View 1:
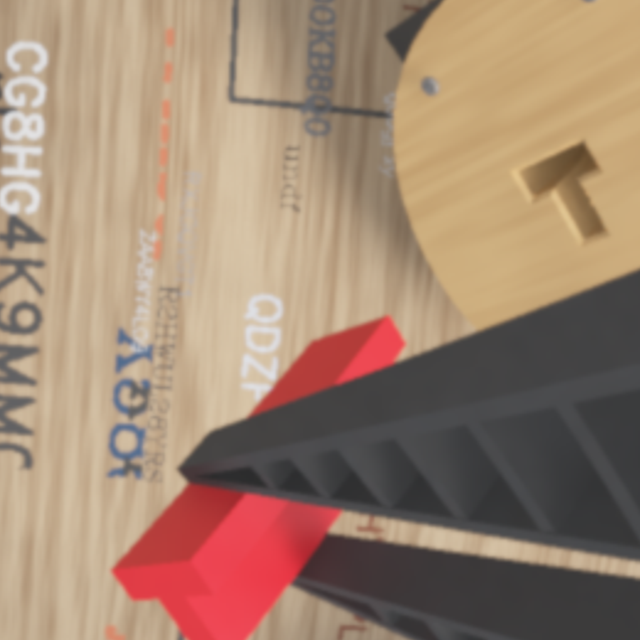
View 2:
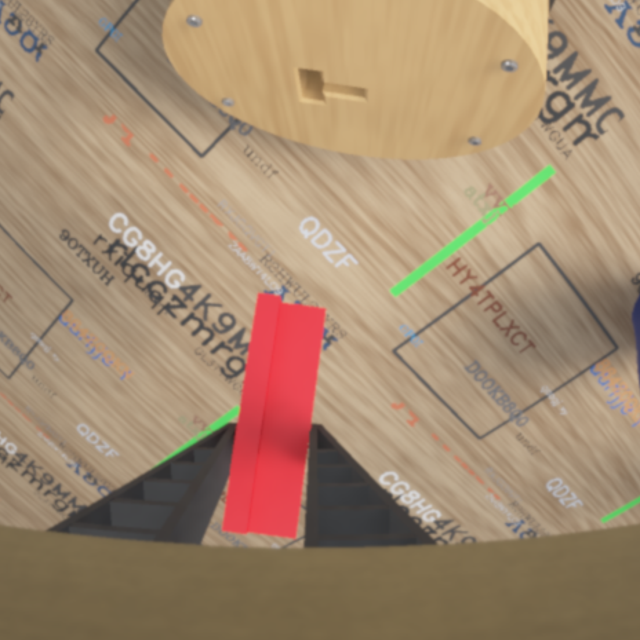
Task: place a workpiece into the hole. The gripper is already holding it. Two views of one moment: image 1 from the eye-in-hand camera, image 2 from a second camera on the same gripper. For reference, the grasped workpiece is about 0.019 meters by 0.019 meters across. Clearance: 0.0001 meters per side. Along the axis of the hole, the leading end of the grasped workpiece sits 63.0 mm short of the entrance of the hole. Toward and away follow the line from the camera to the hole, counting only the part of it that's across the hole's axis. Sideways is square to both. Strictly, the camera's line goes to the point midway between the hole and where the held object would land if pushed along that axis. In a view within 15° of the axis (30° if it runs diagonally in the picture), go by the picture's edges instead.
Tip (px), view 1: (375, 370)
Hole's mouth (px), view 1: (570, 197)
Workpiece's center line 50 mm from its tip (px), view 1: (233, 553)
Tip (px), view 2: (292, 306)
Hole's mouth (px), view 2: (331, 90)
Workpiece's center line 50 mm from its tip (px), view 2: (267, 482)
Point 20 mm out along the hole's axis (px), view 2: (318, 151)
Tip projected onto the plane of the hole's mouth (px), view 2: (333, 109)
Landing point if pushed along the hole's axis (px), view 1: (529, 215)
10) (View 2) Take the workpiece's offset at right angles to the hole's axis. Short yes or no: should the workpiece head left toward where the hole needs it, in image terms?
Yes
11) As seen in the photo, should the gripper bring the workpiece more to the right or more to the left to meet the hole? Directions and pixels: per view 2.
It should bring it more to the left.
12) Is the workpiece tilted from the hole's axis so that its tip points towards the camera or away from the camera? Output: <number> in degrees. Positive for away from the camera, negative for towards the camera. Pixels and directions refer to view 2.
8
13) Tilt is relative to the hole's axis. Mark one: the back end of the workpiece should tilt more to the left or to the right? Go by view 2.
left
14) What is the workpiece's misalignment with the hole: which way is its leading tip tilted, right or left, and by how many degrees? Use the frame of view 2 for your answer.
Left, 3 degrees
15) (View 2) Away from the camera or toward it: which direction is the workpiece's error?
Away from the camera.
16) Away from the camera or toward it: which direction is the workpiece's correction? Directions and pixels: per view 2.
Toward the camera.
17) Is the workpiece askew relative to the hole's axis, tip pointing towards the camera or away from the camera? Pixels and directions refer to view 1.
Away
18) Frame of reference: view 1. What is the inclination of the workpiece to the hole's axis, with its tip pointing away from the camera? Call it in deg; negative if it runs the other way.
6
